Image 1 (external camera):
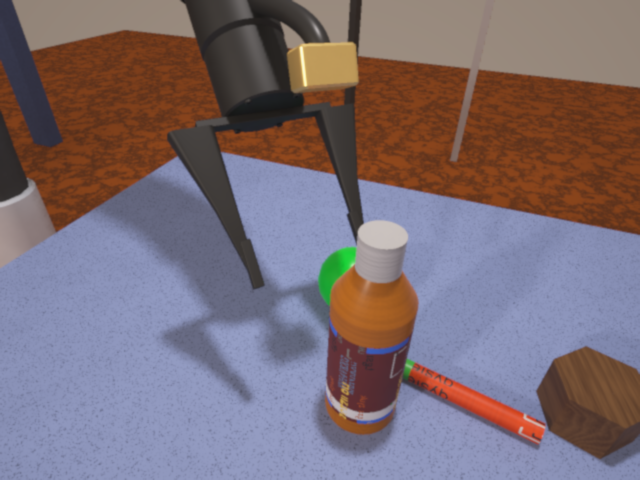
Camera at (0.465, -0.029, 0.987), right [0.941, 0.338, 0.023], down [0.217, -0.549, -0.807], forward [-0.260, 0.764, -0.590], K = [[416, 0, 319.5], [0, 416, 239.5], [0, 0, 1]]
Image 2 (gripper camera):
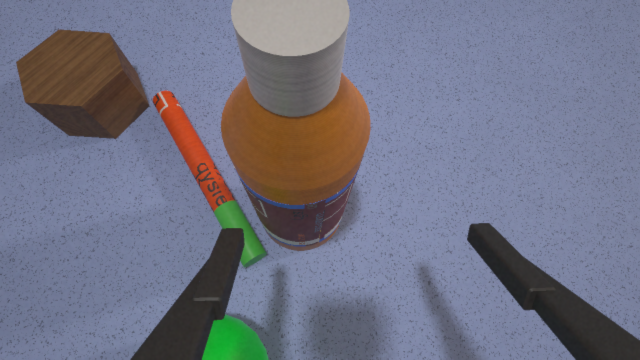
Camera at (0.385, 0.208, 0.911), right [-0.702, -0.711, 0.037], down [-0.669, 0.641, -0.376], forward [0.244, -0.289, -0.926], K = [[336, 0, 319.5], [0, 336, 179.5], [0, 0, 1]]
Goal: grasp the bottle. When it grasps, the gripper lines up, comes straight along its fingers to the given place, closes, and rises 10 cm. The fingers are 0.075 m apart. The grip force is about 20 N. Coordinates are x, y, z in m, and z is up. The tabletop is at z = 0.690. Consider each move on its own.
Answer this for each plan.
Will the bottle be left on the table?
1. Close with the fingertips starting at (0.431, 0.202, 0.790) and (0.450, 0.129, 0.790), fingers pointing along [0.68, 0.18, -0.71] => No.
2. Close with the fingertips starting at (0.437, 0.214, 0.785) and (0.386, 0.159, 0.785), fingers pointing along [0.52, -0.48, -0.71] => Yes.
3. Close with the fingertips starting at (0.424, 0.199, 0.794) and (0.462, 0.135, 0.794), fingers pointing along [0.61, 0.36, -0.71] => No.
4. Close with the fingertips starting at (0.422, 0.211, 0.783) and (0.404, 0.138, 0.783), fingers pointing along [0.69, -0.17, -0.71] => Yes.
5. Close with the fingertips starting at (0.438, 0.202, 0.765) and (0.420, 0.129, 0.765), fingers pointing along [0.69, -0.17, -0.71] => No.
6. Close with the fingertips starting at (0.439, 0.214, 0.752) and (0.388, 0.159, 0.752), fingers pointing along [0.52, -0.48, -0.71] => Yes.
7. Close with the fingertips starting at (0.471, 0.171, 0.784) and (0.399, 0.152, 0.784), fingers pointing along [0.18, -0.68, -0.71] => No.
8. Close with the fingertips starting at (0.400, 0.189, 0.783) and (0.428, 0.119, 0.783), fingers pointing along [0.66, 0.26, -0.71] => Yes.
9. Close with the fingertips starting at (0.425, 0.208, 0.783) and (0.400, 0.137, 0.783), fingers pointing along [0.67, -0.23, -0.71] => Yes.
